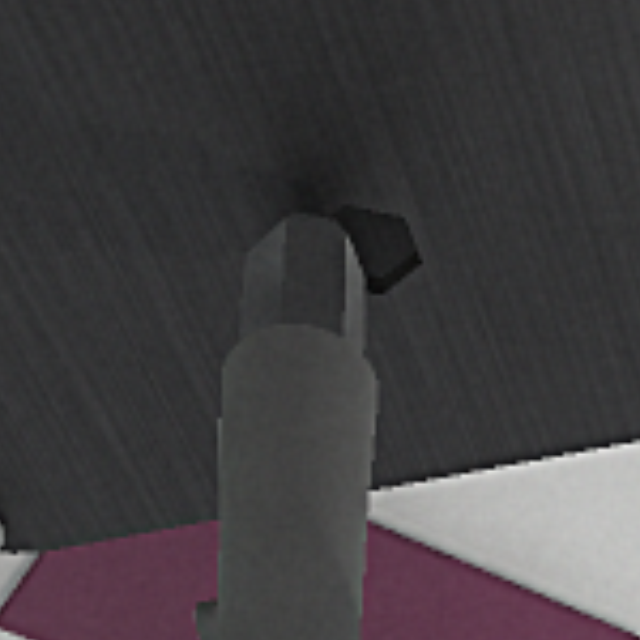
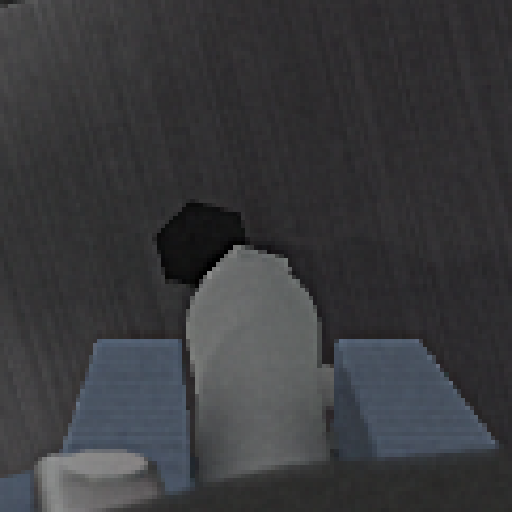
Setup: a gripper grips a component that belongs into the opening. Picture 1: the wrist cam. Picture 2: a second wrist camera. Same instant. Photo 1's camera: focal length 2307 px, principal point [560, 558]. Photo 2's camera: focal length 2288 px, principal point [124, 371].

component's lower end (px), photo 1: [306, 244]
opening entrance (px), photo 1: [363, 250]
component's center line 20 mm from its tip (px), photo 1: [298, 423]
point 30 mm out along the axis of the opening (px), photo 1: [343, 523]
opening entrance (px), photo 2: [203, 249]
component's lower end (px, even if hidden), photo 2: [249, 286]
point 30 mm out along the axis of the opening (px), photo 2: [216, 334]
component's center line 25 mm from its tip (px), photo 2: [255, 359]
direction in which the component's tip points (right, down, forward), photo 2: [0.03, -0.27, 0.96]
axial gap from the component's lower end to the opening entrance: 3 mm
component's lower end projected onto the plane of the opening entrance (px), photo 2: [247, 279]
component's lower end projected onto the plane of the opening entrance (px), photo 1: [309, 221]
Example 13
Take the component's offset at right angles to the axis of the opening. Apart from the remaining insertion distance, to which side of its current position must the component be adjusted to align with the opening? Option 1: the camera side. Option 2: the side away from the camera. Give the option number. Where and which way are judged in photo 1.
2
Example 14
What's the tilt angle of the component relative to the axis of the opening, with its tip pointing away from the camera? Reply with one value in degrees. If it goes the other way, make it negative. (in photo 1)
0
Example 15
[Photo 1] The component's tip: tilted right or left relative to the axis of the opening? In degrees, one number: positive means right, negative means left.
-2
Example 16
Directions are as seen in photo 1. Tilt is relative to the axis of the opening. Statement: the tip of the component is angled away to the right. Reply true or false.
false
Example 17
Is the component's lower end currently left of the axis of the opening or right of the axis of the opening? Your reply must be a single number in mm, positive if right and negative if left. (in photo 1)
-4
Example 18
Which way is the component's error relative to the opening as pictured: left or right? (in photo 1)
Left
